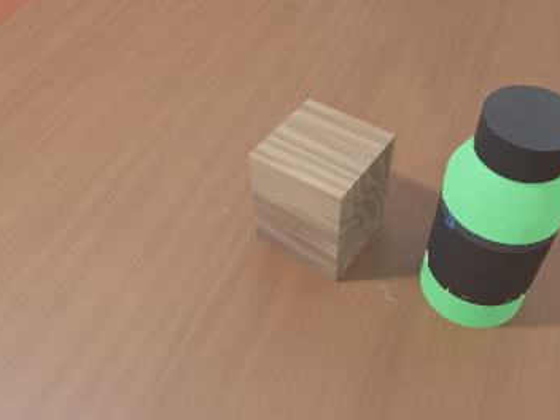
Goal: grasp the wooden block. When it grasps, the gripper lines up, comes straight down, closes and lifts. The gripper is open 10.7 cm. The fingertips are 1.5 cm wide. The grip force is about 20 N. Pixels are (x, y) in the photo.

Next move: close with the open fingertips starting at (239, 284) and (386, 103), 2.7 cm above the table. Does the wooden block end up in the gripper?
Yes
